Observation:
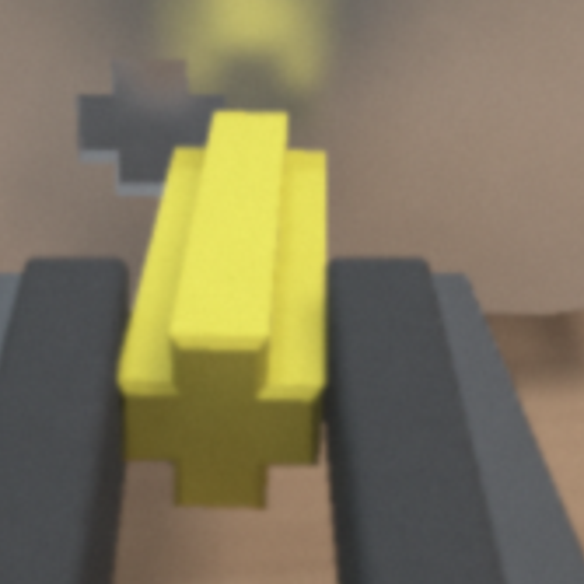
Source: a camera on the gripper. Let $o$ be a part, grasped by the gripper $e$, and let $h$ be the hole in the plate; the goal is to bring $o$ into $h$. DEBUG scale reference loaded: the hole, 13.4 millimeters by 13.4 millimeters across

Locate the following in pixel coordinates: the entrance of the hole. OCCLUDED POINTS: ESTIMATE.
(151, 129)
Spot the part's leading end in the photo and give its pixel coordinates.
(250, 179)
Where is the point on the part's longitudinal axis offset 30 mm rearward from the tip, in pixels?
(227, 363)
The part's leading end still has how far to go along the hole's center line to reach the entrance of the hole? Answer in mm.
8.1 mm
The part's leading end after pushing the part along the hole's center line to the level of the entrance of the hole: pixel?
(251, 141)
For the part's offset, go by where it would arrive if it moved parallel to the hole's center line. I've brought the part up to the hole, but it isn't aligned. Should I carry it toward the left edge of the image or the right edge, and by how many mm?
The left edge, 9.1 mm
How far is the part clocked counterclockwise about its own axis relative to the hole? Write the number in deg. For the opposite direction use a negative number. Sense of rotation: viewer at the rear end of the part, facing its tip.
0.0
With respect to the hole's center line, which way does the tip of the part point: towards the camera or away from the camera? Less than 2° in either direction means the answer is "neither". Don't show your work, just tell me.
neither
